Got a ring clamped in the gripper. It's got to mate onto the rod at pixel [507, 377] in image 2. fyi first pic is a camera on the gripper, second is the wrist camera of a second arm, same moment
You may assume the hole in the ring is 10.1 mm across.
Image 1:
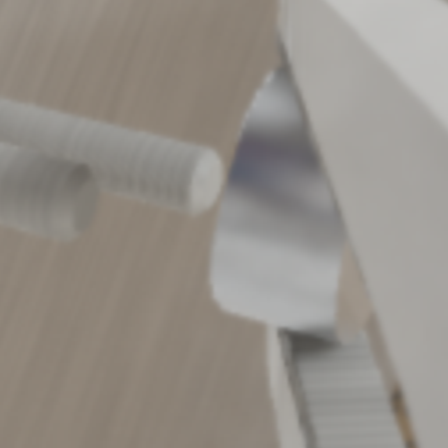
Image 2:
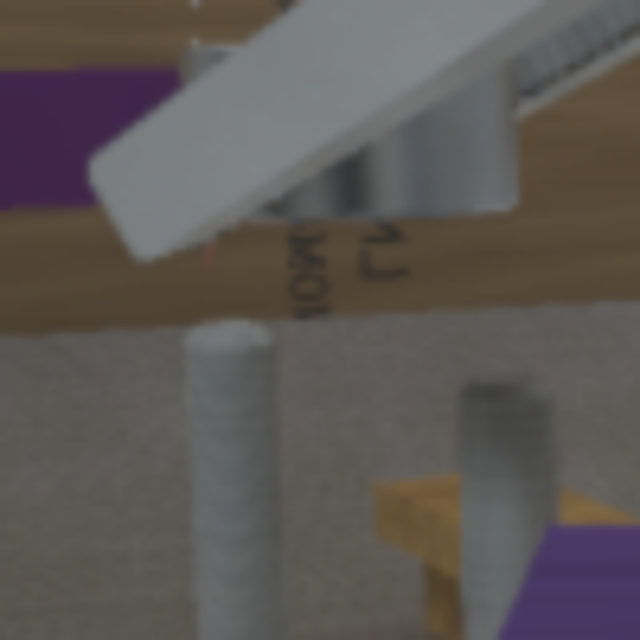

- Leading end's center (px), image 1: [258, 186]
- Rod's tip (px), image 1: [85, 205]
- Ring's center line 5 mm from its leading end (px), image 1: [317, 201]
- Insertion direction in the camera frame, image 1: [-0.88, -0.24, 0.41]
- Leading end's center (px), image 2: [356, 207]
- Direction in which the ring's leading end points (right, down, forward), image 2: [0.01, 0.98, 0.20]
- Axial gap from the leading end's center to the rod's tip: 1.04 cm
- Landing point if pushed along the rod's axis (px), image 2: [361, 364]
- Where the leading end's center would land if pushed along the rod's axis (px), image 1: [144, 157]

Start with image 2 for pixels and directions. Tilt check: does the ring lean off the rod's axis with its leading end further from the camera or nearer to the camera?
Nearer

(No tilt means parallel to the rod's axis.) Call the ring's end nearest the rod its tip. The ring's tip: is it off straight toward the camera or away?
Toward, by 3°.

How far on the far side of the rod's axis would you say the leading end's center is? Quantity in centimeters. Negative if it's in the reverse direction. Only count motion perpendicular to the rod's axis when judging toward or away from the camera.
0.52

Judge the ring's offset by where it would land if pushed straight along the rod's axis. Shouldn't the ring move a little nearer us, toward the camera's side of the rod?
Yes

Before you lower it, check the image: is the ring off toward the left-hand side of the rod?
Yes
